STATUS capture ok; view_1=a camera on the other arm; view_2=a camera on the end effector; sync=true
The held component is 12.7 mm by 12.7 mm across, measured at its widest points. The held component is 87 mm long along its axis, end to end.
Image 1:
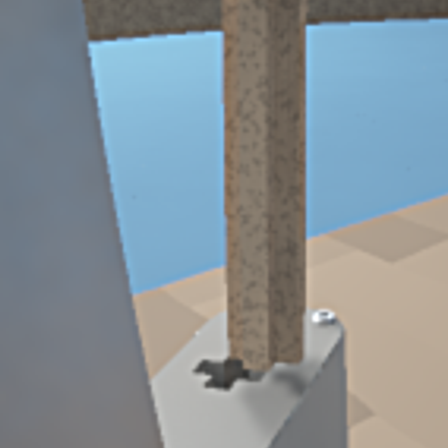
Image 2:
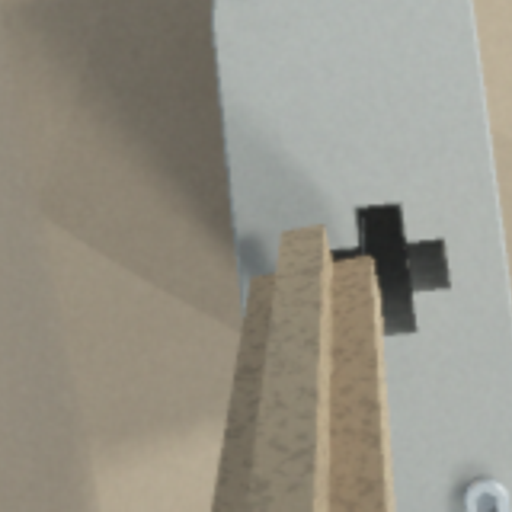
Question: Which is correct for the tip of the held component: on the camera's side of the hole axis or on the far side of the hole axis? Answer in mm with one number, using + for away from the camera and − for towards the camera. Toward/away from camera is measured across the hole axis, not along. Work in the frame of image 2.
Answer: 1
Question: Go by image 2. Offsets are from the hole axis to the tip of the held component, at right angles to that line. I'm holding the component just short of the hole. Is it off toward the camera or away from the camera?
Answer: It's off away from the camera.
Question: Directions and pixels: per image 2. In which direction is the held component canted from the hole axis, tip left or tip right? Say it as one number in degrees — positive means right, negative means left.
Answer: 0
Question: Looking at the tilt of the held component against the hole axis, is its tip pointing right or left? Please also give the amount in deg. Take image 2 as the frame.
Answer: 0 degrees
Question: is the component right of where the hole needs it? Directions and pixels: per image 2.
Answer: no
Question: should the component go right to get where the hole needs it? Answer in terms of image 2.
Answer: yes
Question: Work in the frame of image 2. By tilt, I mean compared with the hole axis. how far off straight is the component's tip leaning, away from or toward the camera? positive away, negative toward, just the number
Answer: -7°
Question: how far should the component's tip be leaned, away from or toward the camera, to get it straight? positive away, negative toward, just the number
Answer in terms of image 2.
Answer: +7°
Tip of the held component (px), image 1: (266, 356)
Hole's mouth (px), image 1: (230, 370)
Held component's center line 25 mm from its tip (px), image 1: (265, 217)
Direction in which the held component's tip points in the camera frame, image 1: [-0.01, 0.96, 0.29]
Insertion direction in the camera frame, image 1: [0.03, 0.92, 0.39]
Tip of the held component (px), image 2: (315, 288)
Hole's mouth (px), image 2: (385, 269)
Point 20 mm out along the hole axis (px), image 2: (391, 333)
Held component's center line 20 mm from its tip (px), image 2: (310, 384)
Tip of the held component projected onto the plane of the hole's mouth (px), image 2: (316, 277)
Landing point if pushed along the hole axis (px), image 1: (268, 375)
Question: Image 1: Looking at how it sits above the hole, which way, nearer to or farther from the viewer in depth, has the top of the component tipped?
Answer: Away from the viewer
